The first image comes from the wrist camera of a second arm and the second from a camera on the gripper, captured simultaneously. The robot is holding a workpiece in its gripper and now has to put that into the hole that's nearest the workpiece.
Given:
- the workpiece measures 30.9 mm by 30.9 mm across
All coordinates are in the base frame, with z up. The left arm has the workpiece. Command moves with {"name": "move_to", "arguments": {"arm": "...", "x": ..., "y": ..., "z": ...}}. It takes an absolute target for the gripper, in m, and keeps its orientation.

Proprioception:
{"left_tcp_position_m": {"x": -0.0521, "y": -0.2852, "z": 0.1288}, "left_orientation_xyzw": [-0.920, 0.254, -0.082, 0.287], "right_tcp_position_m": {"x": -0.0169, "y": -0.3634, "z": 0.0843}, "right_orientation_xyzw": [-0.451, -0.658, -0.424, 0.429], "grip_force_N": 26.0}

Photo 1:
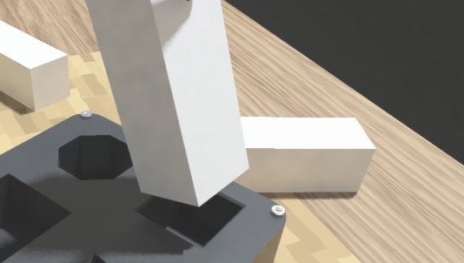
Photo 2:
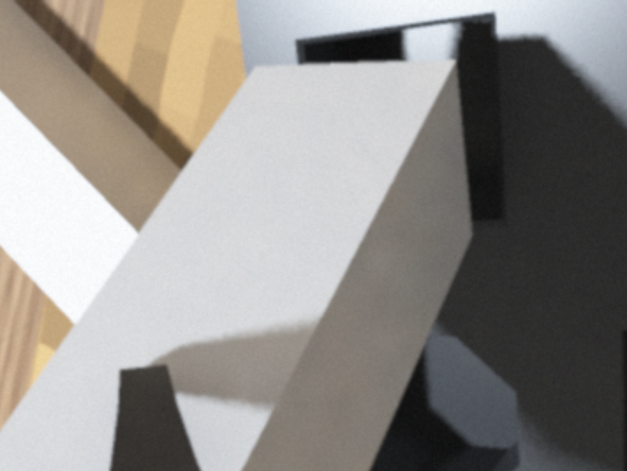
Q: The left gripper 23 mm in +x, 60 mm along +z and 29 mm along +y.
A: {"name": "move_to", "arguments": {"arm": "left", "x": -0.0291, "y": -0.2562, "z": 0.1888}}
